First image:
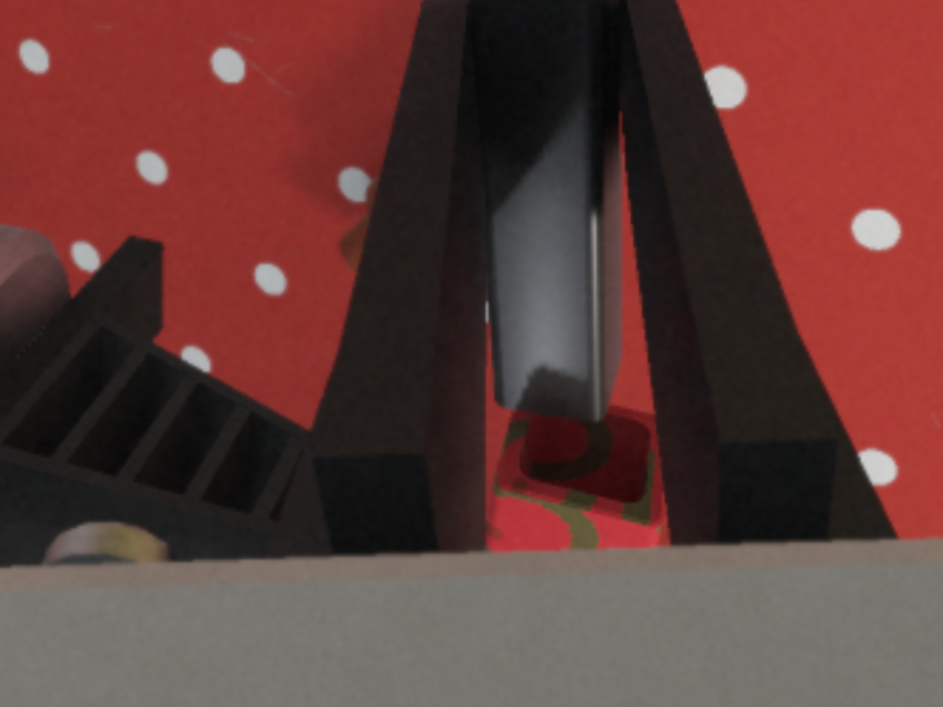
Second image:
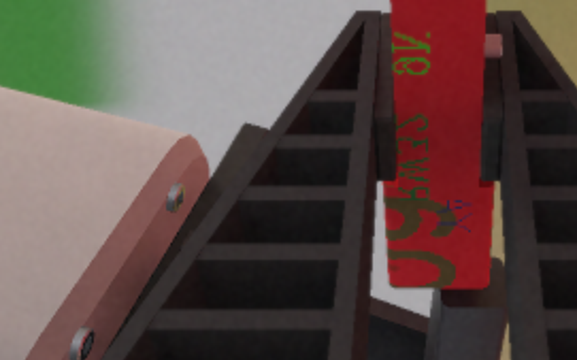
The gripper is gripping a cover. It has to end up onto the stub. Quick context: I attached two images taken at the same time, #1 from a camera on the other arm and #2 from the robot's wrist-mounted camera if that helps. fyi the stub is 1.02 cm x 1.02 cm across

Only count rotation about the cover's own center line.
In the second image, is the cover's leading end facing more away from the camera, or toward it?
away
